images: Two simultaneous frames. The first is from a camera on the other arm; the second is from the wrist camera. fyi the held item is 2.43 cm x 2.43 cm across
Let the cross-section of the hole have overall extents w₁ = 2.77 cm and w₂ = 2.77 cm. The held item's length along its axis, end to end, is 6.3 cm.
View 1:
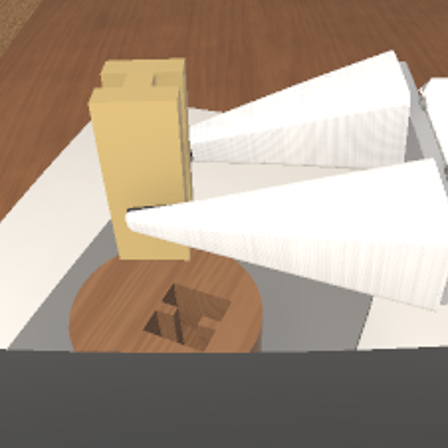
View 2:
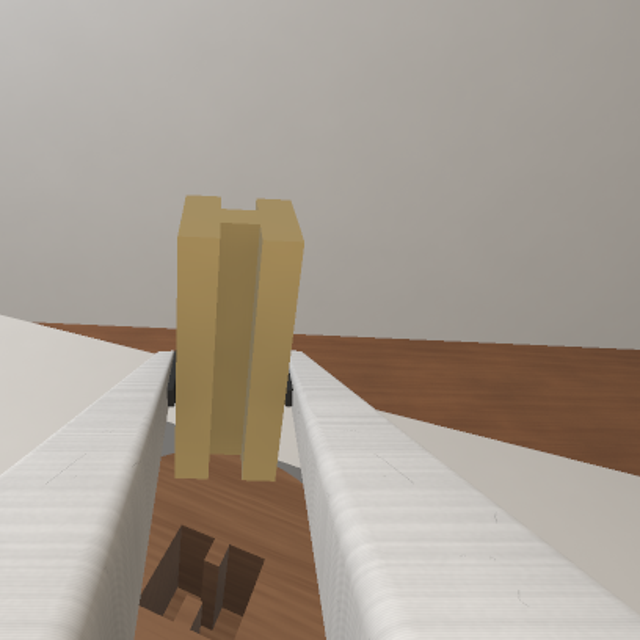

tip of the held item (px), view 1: (158, 234)
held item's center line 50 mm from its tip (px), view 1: (143, 117)
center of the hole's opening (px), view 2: (203, 580)
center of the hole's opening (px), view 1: (187, 315)
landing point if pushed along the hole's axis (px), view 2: (213, 558)
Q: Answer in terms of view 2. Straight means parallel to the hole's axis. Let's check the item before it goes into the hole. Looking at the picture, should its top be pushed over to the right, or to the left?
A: Right
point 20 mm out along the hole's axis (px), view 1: (183, 284)
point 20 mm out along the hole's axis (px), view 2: (208, 530)
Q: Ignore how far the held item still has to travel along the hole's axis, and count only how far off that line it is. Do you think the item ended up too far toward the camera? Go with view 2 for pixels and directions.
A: No
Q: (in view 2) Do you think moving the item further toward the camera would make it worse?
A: No
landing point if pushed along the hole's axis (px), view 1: (171, 310)
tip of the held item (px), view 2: (225, 442)
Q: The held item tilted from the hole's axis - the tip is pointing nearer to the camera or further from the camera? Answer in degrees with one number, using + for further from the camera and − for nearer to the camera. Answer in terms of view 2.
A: 1.6
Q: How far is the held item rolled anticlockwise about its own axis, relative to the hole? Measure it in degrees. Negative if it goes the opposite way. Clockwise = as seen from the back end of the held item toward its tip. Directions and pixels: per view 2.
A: 22.4
